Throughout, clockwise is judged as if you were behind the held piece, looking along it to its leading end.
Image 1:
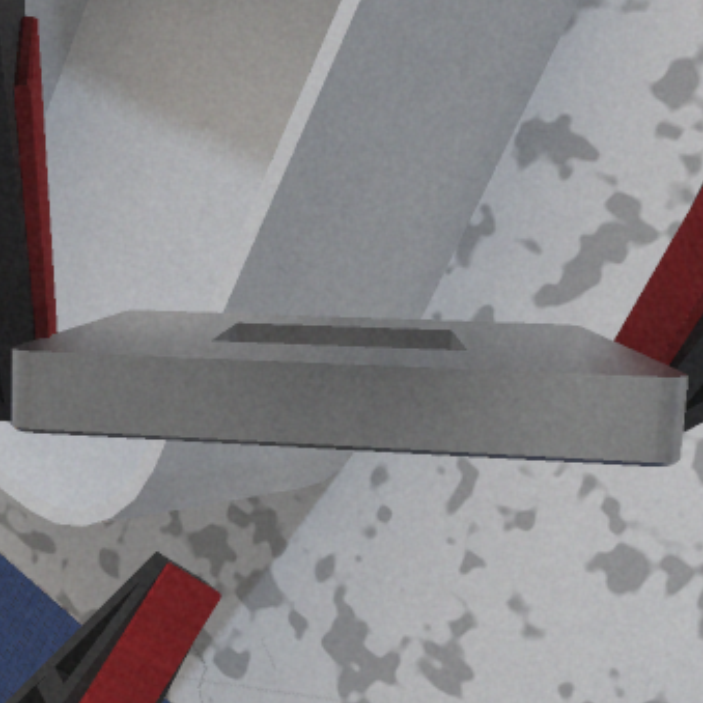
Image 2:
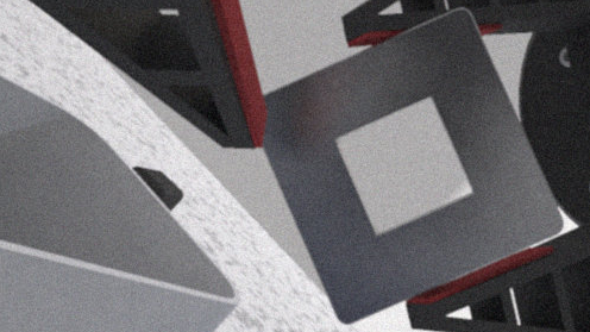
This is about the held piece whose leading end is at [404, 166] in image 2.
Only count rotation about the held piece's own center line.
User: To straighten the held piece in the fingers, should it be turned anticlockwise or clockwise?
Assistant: Anticlockwise
